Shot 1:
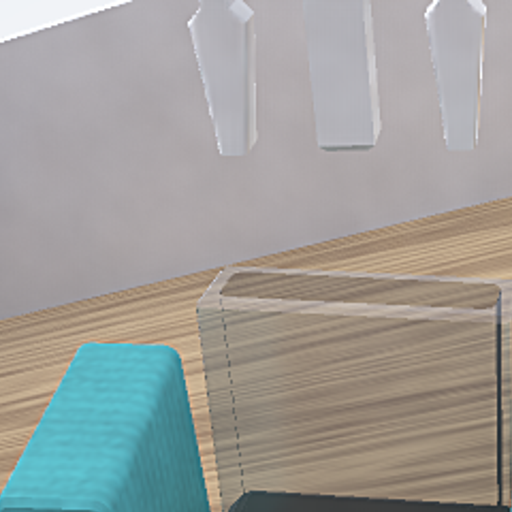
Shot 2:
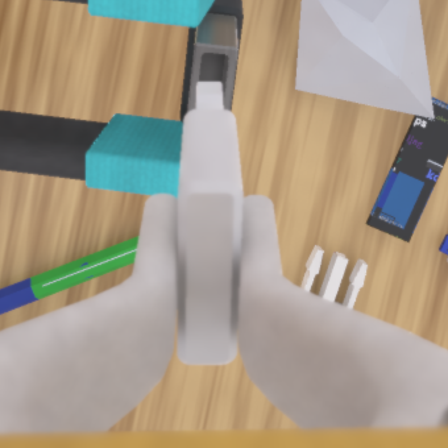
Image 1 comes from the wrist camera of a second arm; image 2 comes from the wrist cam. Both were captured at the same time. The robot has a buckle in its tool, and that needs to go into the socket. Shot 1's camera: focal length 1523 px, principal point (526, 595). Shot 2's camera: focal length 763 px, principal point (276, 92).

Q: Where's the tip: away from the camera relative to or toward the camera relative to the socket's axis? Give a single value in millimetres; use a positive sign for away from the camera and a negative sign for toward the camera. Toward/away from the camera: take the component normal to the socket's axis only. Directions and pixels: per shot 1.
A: 0.0

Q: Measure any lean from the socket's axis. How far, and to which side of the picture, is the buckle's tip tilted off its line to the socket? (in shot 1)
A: 2° to the right

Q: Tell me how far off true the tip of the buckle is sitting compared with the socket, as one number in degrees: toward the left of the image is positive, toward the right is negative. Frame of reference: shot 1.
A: -2°

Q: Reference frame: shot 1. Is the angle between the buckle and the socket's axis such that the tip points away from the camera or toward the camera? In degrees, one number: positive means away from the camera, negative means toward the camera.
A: -1

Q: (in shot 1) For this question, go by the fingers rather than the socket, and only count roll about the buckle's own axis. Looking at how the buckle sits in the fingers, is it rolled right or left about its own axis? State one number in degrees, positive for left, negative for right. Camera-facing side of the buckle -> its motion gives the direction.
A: 0

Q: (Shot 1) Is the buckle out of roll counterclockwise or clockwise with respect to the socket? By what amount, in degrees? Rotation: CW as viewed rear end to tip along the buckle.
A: Counterclockwise, 5°

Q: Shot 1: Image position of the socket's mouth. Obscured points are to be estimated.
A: (360, 290)

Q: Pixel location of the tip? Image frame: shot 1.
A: (350, 144)

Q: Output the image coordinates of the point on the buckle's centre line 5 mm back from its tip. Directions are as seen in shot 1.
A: (343, 72)

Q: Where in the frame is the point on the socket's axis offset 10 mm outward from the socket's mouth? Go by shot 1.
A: (352, 158)

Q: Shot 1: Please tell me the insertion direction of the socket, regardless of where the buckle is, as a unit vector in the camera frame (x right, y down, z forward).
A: [0.00, 0.83, 0.56]

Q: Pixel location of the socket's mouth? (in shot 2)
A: (209, 108)

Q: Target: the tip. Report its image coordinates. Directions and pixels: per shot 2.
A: (208, 133)

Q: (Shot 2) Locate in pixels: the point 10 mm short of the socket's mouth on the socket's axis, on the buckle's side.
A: (208, 131)

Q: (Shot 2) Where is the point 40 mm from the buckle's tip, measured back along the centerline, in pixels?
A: (208, 265)

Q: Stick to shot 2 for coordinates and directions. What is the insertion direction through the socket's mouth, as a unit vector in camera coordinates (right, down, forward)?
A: [-0.07, -0.36, 0.93]

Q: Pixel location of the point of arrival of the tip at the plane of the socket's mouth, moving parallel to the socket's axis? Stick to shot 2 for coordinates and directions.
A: (209, 108)

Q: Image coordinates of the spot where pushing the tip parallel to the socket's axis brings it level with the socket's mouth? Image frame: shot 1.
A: (359, 289)

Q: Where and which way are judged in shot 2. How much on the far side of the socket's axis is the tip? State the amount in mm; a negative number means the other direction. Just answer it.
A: -0.1

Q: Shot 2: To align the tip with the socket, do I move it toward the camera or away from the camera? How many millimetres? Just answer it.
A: Away, 0.1 mm
